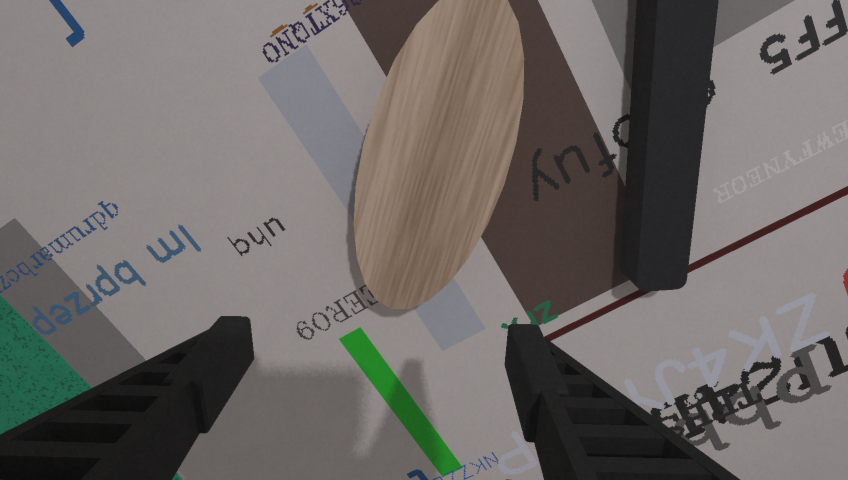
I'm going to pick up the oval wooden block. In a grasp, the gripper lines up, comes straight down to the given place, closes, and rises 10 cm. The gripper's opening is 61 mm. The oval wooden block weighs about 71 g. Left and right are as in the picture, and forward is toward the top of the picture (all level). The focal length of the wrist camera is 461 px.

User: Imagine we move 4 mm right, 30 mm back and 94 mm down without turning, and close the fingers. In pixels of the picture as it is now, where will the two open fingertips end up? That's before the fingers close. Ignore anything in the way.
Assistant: (344, 286) and (477, 290)

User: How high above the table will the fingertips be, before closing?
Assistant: 6 mm

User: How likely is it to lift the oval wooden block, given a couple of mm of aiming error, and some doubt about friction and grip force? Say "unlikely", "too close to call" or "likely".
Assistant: unlikely

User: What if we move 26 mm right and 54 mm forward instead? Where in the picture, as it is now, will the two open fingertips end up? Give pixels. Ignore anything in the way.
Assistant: (346, 104) and (648, 112)

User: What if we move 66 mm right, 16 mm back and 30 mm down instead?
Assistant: (505, 333) and (699, 339)

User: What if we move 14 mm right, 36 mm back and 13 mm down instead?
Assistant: (331, 424) and (539, 430)
